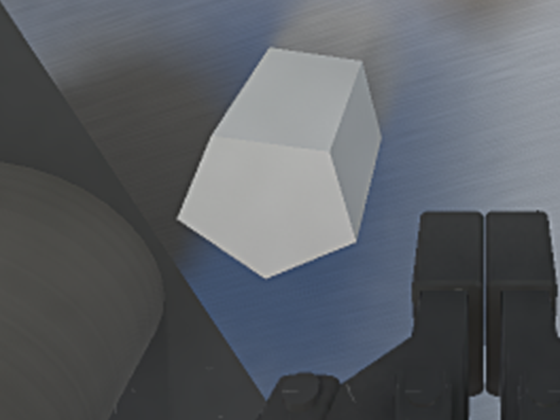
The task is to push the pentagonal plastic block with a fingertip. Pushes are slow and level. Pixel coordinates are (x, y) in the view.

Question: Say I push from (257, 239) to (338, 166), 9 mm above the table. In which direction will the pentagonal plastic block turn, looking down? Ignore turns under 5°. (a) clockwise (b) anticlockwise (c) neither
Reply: b
